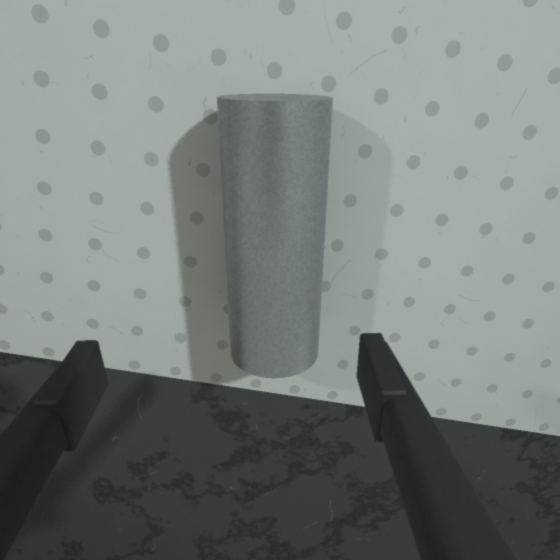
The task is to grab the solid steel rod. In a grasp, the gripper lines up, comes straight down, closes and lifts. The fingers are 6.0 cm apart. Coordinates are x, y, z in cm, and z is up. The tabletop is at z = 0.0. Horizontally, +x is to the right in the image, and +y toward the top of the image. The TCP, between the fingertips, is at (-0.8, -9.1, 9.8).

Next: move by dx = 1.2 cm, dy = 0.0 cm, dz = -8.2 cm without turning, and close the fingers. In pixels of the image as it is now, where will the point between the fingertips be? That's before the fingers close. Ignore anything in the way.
(275, 237)

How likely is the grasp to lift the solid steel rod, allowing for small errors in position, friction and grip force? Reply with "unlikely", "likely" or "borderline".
likely
